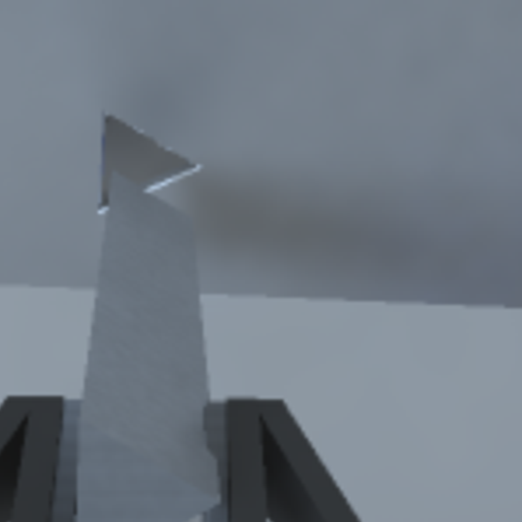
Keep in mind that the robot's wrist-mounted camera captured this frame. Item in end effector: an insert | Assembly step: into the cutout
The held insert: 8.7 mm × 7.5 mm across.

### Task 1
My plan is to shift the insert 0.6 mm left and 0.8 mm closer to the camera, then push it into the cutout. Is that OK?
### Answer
Not yet. Swing the insert's tail end 18° farther from the camera, pivoting on its tip. Then make that move, and push it straight in.
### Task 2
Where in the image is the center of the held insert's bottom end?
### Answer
(137, 217)
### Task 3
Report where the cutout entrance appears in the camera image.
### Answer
(134, 164)
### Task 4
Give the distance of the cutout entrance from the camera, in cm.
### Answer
13.7 cm
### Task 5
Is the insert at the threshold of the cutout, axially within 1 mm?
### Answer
no
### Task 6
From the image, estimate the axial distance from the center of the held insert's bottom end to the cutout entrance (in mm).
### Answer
7.9
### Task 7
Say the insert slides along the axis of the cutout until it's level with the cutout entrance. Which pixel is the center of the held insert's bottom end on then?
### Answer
(140, 171)
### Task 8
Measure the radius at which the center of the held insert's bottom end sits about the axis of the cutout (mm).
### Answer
1.0
